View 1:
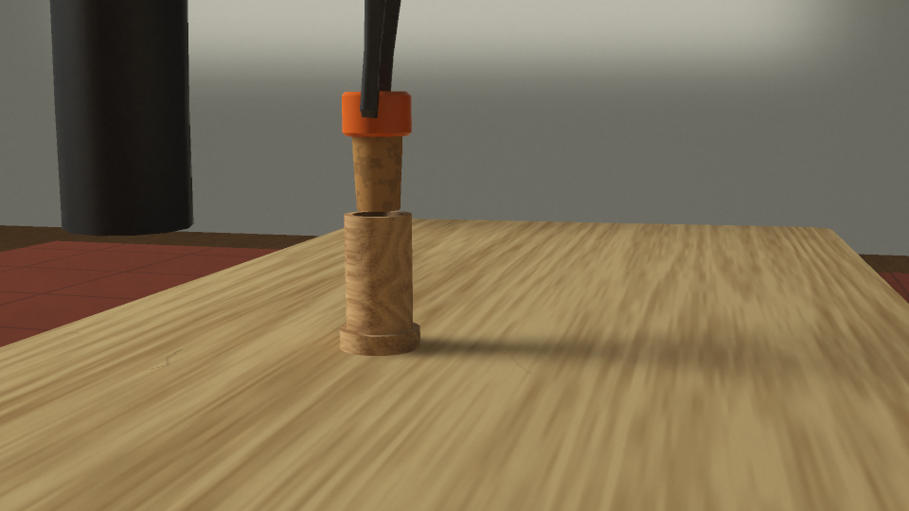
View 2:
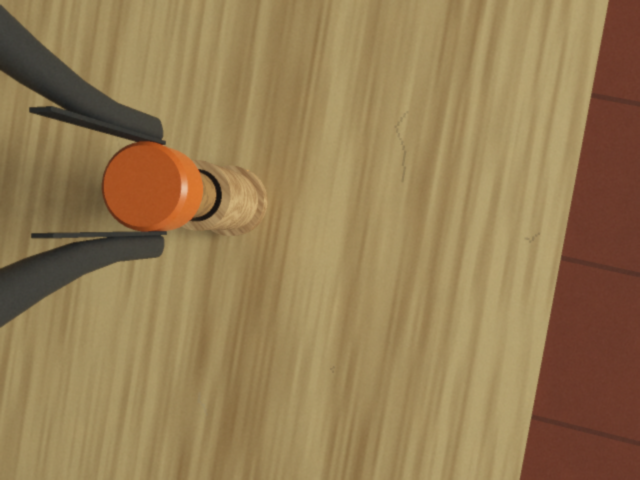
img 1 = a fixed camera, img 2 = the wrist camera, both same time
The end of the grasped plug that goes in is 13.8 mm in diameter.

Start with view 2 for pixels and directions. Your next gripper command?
It's lined up and straight, so guide it straight in.
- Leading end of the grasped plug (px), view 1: (378, 209)
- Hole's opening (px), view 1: (377, 214)
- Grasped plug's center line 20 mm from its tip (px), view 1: (377, 138)
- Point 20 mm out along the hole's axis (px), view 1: (376, 142)
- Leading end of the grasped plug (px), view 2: (193, 194)
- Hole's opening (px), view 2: (196, 195)
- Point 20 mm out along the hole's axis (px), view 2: (168, 190)
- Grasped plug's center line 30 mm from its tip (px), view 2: (147, 187)
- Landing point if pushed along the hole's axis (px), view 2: (195, 194)
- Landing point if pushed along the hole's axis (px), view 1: (378, 214)
